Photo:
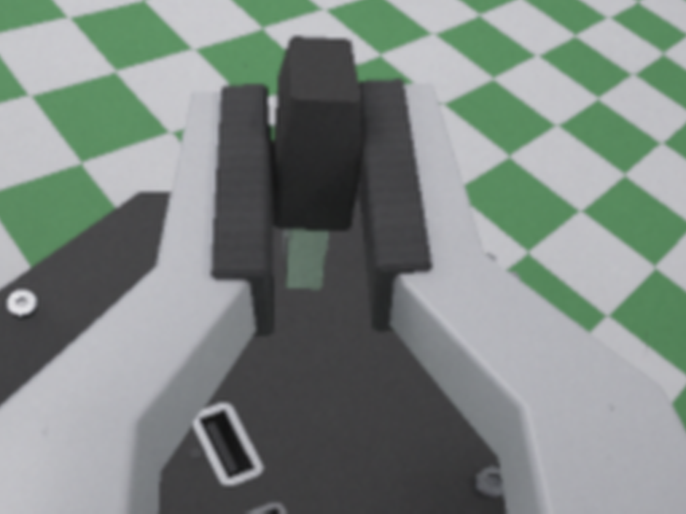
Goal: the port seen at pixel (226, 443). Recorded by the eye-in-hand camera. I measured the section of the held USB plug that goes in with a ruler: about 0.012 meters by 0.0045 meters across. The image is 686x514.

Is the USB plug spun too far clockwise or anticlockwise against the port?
clockwise
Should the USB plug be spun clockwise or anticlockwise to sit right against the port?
anticlockwise
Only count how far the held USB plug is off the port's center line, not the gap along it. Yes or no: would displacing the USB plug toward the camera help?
Yes
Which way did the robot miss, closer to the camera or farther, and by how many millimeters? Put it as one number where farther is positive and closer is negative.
+8 mm
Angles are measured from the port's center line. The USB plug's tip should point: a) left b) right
b
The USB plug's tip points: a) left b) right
a
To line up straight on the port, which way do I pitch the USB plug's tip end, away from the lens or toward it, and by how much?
Away from the lens, 10°
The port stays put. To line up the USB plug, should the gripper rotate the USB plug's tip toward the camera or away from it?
Rotate the tip 10° away from the camera.
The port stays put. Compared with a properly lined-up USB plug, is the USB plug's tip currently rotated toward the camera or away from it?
The tip is rotated 10° toward the camera.
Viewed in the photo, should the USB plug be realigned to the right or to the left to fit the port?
Left
